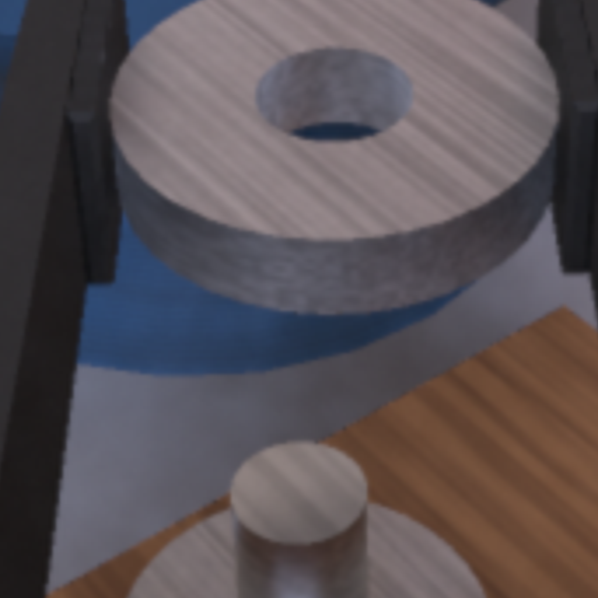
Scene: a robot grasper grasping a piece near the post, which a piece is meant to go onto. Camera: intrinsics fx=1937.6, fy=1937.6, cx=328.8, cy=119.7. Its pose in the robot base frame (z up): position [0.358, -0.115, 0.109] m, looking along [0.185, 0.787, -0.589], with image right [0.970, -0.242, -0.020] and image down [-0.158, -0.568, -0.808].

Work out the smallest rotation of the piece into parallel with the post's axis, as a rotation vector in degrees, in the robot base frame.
[-1, 0, 0]
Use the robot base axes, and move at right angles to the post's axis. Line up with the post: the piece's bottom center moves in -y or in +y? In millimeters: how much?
-y, 5.3 mm
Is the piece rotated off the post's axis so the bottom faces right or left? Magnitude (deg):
0.0 deg
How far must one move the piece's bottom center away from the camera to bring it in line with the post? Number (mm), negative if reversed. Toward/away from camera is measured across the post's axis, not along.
-6.2
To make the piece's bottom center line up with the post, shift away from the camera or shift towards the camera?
towards
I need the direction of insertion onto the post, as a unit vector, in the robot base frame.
[0.00, 0.00, -1.00]
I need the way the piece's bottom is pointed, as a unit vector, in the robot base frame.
[0.00, 0.02, -1.00]
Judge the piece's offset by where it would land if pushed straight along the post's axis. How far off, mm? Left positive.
-3.4 mm
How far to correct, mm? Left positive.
3.4 mm
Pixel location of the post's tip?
[298, 491]
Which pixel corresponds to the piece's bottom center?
[335, 168]
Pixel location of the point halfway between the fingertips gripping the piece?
[332, 25]
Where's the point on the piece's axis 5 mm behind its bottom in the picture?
[334, 111]
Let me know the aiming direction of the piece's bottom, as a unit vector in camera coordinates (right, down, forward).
[0.02, 0.80, 0.60]
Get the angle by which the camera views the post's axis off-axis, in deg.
43.1 deg
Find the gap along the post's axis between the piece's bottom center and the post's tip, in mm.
25.6 mm
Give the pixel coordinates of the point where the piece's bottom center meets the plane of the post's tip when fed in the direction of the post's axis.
[341, 430]
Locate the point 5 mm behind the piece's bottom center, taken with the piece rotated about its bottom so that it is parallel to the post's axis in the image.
[334, 110]
